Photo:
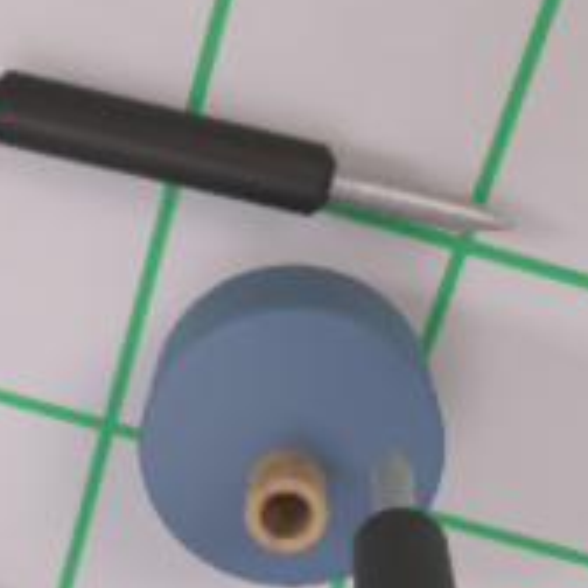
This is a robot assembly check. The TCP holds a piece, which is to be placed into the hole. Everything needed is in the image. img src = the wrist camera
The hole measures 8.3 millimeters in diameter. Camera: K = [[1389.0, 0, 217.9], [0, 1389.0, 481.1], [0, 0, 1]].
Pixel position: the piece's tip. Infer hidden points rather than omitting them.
[388, 449]
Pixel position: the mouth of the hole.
[286, 515]
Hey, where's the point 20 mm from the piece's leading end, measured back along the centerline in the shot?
[395, 508]
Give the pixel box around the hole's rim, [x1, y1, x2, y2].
[259, 491, 312, 539]
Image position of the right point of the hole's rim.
[312, 513]
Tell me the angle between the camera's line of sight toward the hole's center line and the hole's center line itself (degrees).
26
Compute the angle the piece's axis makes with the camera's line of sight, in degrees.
23
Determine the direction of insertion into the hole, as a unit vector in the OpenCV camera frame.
[0.05, -0.41, 0.91]
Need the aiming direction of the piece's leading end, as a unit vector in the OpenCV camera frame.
[0.07, -0.40, 0.91]
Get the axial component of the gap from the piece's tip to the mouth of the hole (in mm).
9.2
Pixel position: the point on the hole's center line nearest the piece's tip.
[285, 542]
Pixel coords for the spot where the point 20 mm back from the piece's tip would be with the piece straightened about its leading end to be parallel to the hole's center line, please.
[398, 509]
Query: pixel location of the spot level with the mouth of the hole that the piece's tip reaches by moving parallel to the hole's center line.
[385, 425]
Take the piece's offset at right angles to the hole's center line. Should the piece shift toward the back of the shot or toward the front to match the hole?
Toward the back
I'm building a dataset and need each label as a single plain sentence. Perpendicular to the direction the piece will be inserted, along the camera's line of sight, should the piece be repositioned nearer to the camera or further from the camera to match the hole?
It should be repositioned further from the camera.
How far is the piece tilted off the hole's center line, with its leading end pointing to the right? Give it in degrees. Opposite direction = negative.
1
